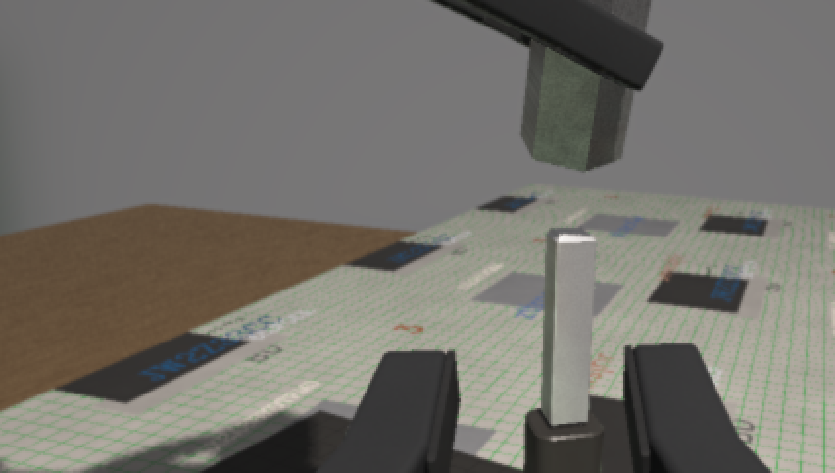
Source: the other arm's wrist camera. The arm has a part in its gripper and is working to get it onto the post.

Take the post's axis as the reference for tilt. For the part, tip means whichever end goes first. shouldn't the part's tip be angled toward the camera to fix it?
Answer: yes
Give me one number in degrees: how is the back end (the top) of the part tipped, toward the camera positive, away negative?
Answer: +18°
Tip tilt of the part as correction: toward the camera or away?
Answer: As correction, the tip should be tilted 18° toward the camera.
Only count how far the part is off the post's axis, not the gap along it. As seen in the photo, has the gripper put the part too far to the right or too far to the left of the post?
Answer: It has put it too far to the left.
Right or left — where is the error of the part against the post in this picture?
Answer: Left
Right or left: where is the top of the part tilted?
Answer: right
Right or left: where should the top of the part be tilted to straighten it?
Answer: left
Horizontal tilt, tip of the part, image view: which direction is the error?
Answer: Left
